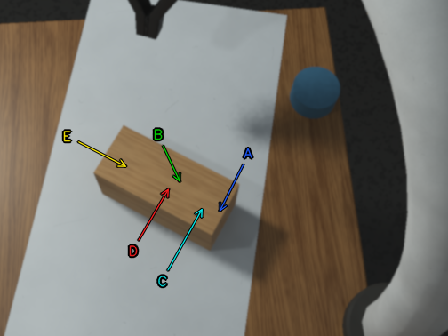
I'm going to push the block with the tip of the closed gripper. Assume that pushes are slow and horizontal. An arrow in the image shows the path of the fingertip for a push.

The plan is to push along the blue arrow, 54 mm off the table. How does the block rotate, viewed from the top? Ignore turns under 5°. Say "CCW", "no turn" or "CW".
CW
